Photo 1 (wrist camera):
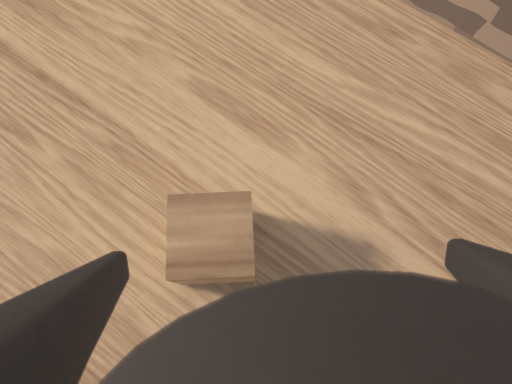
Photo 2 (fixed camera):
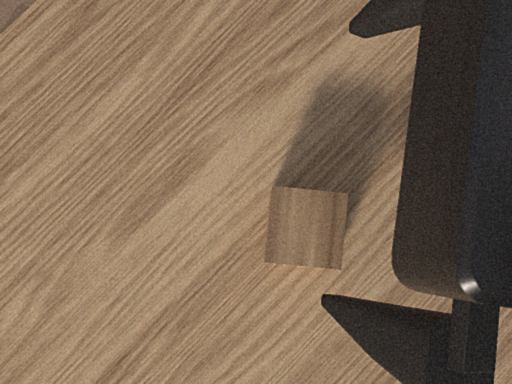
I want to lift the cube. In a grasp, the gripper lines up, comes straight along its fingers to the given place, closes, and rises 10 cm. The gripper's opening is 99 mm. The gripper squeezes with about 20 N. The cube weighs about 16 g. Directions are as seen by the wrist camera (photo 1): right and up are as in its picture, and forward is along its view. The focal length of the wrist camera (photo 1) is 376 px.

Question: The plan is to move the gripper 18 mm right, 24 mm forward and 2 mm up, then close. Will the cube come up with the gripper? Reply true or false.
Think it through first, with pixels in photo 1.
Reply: Open fingertips: (196, 248) and (460, 238)
Their height above the table: 18 mm
Way in: a finger hits the cube at (183, 279).
Answer: false
